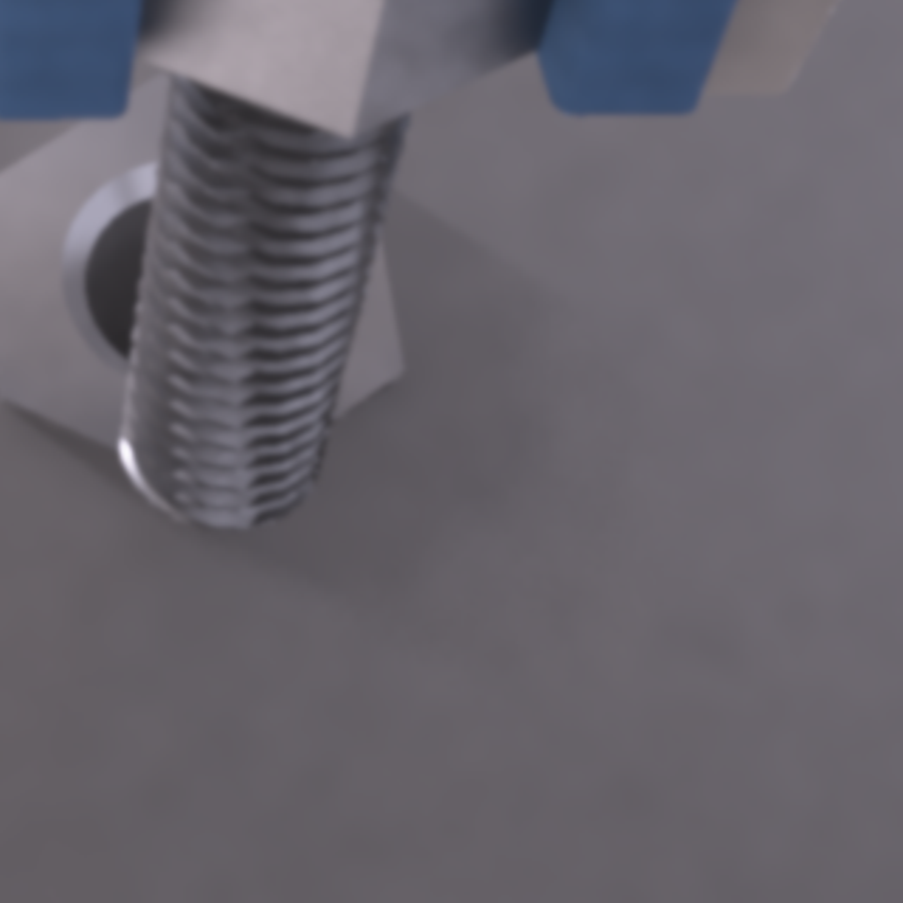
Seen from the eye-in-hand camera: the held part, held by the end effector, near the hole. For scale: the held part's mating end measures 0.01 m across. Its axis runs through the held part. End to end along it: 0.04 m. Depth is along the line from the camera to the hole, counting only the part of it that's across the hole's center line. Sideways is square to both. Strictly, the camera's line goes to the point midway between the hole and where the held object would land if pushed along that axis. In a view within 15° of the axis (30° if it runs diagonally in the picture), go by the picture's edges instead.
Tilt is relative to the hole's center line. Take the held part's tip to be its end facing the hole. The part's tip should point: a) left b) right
a
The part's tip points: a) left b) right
b
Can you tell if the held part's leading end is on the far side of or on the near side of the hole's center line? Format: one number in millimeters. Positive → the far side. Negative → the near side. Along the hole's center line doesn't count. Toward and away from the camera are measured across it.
-11.1
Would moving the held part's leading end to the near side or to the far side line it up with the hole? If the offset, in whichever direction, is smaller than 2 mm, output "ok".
Far side
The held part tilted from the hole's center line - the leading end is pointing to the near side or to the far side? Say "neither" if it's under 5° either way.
Near side
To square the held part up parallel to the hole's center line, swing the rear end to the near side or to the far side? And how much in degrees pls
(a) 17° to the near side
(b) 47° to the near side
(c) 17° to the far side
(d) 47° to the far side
a
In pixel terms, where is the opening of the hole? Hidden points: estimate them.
(188, 275)
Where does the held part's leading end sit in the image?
(218, 453)
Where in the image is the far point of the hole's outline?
(220, 189)
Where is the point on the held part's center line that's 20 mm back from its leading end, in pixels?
(273, 178)
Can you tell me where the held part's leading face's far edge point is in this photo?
(246, 381)
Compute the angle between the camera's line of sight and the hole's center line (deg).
24
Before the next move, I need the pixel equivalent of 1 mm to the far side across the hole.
17.0
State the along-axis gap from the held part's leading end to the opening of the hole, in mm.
6.4
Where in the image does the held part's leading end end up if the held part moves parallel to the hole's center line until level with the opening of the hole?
(202, 491)
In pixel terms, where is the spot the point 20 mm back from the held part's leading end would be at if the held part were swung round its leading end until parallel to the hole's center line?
(282, 302)
